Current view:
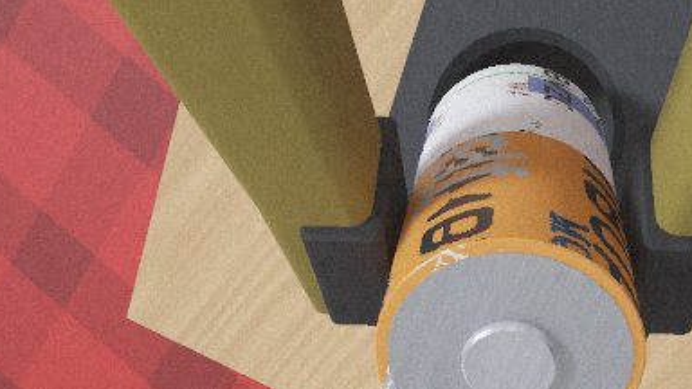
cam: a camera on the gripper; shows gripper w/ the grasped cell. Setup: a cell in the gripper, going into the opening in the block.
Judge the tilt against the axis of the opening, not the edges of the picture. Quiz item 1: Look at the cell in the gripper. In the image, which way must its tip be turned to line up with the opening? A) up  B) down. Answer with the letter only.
B
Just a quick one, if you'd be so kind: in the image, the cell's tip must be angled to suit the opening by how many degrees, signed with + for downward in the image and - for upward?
+16°
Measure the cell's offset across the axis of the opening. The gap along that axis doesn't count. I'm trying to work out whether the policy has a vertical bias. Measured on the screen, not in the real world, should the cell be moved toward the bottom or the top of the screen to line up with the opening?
Top
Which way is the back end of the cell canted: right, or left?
It's canted right.
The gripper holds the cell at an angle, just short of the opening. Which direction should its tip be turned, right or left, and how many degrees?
Right, 13 degrees
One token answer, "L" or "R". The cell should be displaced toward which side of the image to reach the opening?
L
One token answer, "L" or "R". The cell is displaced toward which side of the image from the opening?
R
